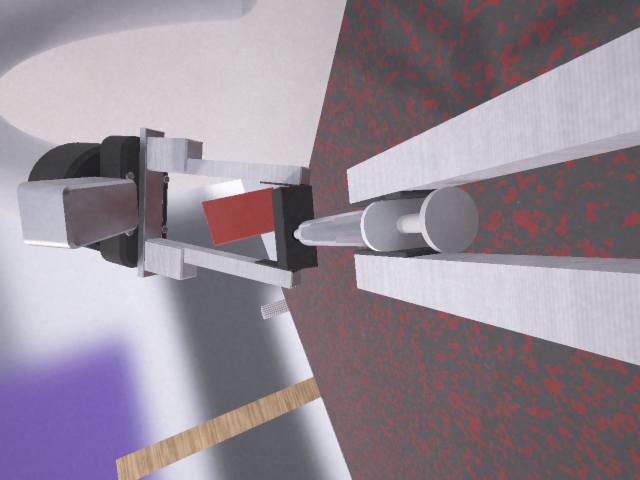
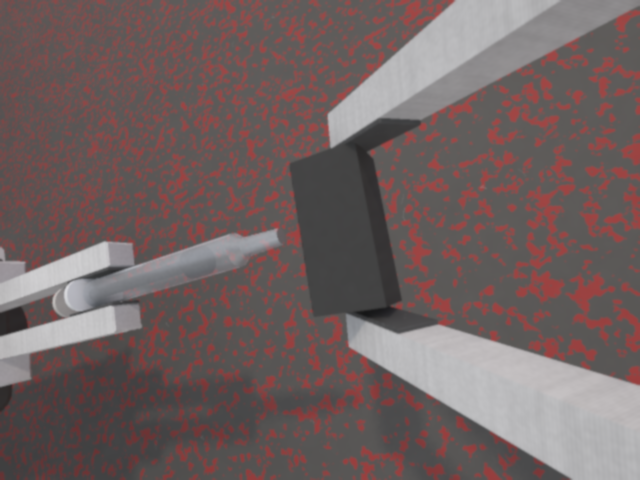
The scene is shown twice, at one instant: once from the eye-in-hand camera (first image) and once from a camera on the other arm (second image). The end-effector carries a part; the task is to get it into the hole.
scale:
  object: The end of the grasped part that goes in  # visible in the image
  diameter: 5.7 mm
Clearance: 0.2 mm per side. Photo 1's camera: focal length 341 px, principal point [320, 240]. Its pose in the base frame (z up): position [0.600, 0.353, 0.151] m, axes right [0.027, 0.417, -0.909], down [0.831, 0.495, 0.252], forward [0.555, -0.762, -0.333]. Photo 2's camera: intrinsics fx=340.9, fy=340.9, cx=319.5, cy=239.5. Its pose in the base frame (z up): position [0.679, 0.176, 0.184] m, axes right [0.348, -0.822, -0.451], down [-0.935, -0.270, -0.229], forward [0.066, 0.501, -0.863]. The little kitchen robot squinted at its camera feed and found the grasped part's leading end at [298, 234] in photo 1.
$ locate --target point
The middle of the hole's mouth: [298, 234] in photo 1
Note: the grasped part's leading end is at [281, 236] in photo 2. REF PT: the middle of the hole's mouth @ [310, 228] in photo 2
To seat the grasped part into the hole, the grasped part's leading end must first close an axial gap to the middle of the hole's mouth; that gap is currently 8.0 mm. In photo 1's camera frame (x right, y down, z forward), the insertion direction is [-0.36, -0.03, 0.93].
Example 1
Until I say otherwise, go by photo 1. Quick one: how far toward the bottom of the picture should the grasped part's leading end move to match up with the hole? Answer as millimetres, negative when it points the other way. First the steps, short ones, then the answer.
Leading end at [298, 234], hole at [298, 234]
Gap along the axis ≈ 8.0 mm
Pushed straight in, it lands at [293, 233]
Its miss has a component of 0.4 px toward the top of the picture
Scale that way ≈ 2.13 px/mm
Offset = 0.4 / 2.13 = 0.2 mm
Answer: 0.2
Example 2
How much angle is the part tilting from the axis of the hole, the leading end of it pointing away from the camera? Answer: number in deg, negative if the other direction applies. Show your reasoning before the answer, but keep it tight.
If it were straight, the part would be seen about 17° from end-on
It's seen about 17° from end-on
Its tail end leans 17 - 17 = 0°
Answer: 0
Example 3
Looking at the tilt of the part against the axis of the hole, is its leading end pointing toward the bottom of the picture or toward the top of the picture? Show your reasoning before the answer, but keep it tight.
Leading end at [298, 234]
50 mm back along its center line: [344, 229]
If it were straight, that would be at [347, 236]
The difference has a component of 6.6 px toward the top of the picture
At about 3.23 px/mm, that's 6.6 / 3.23 = 2.0 mm
Its tail end leans asin(2.0 / 50) = 2° that way, so its leading end points toward the bottom of the picture
Answer: down
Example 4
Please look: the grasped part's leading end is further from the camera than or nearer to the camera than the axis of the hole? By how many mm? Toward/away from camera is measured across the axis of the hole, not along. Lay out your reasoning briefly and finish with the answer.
Photo 1: leading end at [298, 234], hole at [298, 234]
Photo 2: leading end at [281, 236], hole at [310, 228]
Let g be the gap along the axis, d the offset away from photo 1's camera, and s the offset downward in photo 1
s ≈ -0.2 mm
In photo 1 it looks 0.3 mm out along the axis: 0.3 g + 0.95 d = 0.3
In photo 2 it looks 8.2 mm out along the axis: 0.9 g - 0.43 d - 0.03 s = 8.2
Solving: g = 8.0 mm, d = -2.2 mm
Answer: nearer, 2.2 mm
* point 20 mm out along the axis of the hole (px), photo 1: [312, 235]
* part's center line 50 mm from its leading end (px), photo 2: [154, 275]
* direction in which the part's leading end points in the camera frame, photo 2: [0.88, -0.26, -0.40]
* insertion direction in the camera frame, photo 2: [0.89, -0.22, -0.41]
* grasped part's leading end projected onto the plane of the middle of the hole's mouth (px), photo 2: [306, 229]
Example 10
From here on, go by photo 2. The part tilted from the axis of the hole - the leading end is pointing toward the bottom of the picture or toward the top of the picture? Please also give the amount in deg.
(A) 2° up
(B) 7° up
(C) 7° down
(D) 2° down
A
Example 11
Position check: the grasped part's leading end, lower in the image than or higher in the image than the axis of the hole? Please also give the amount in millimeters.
0.0 mm
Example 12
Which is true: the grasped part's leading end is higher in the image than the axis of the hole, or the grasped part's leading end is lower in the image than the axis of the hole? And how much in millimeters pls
0.0 mm
